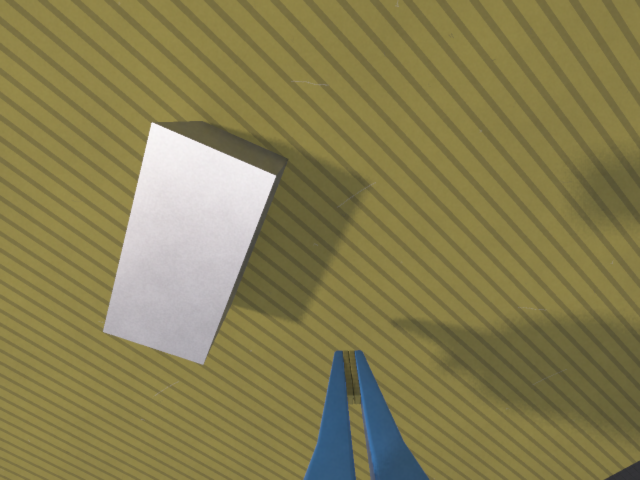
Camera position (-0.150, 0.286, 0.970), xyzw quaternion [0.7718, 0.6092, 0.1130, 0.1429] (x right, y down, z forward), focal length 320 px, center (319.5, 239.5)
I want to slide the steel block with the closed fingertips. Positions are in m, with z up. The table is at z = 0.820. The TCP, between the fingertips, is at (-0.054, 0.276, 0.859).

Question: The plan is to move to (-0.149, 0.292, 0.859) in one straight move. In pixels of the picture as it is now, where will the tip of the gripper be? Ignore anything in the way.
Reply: (340, 116)

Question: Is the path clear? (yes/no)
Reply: yes
